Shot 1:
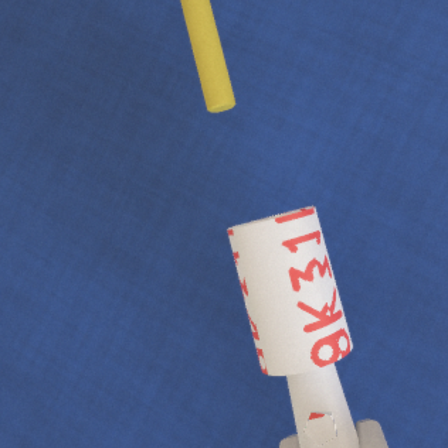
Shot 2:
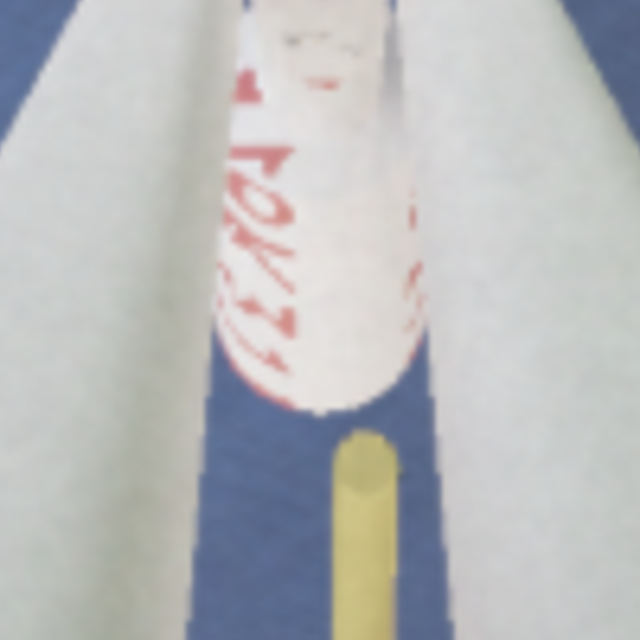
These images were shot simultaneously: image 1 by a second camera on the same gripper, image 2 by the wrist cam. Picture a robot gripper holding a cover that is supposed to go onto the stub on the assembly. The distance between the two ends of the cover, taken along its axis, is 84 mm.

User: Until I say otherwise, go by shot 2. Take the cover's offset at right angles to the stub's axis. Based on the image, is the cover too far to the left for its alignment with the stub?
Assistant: Yes

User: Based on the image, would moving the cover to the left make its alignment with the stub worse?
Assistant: Yes

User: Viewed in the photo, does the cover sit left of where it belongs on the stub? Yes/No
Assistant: Yes
